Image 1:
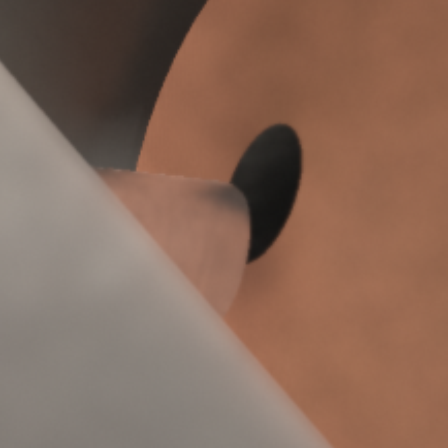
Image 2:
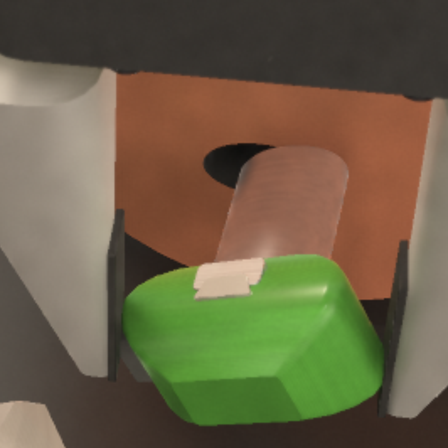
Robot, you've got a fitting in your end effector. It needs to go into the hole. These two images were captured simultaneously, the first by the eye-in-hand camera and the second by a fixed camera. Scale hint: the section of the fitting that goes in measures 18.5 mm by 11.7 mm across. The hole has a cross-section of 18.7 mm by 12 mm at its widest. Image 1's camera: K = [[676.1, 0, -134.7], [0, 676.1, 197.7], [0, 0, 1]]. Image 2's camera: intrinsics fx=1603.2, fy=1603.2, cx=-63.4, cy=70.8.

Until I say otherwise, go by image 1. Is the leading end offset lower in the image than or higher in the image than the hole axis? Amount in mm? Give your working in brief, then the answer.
Leading end at [214, 261], hole at [257, 197]
Gap along the axis ≈ 3.9 mm
Pushed straight in, it lands at [250, 263]
Its miss has a component of 66.3 px toward the bottom of the picture
Scale that way ≈ 8.93 px/mm
Offset = 66.3 / 8.93 = 7.4 mm
Answer: lower, 7.4 mm
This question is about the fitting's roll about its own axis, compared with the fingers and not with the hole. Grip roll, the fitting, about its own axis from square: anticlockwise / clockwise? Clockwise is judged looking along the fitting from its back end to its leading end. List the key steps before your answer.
Across its leading end, its midline runs from [193, 328] to [237, 189]
Square in the fingers, that would run from [181, 306] to [253, 209]
So it's rolled about 25° anticlockwise
Answer: anticlockwise
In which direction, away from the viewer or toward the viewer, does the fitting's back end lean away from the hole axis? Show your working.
If it were straight, the fitting would be seen about 64° from end-on
It's seen about 61° from end-on
Its back end leans 64 - 61 = 3° toward the viewer, so its leading end points away from the viewer
Answer: toward
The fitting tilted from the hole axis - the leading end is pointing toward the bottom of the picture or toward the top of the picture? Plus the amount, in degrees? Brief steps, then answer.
Leading end at [214, 261]
10 mm back along its center line: [127, 251]
If it were straight, that would be at [125, 258]
The difference has a component of 6.5 px toward the top of the picture
At about 8.88 px/mm, that's 6.5 / 8.88 = 0.7 mm
Its back end leans asin(0.7 / 10) = 4° that way, so its leading end points toward the bottom of the picture
Answer: down, 4°
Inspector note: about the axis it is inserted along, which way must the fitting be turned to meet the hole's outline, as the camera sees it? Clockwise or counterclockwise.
clockwise
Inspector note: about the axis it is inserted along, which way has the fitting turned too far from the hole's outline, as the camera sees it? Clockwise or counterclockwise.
counterclockwise
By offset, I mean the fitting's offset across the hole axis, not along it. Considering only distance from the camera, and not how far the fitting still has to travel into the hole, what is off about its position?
It is too far from the camera
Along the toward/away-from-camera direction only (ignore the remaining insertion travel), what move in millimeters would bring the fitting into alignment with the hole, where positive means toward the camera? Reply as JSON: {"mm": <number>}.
{"mm": 1.2}
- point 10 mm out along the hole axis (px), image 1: [166, 193]
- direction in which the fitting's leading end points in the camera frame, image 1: [0.99, 0.11, 0.03]
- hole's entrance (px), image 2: [258, 169]
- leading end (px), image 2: [294, 170]
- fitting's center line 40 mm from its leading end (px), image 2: [246, 360]
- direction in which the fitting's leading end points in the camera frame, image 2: [0.33, -0.66, 0.68]
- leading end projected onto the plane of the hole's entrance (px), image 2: [296, 154]
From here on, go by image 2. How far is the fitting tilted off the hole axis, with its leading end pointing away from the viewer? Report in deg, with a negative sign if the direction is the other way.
-1
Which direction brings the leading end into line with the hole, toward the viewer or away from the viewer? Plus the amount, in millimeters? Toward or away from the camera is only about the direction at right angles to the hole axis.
away, 4.8 mm
